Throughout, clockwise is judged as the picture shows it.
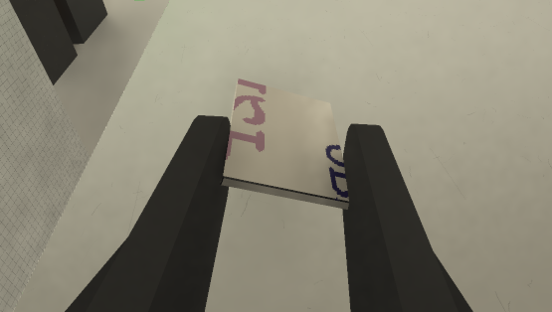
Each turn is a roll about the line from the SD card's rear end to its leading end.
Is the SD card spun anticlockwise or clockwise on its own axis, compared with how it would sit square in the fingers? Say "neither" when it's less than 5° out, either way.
Clockwise
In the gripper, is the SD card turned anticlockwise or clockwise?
Clockwise
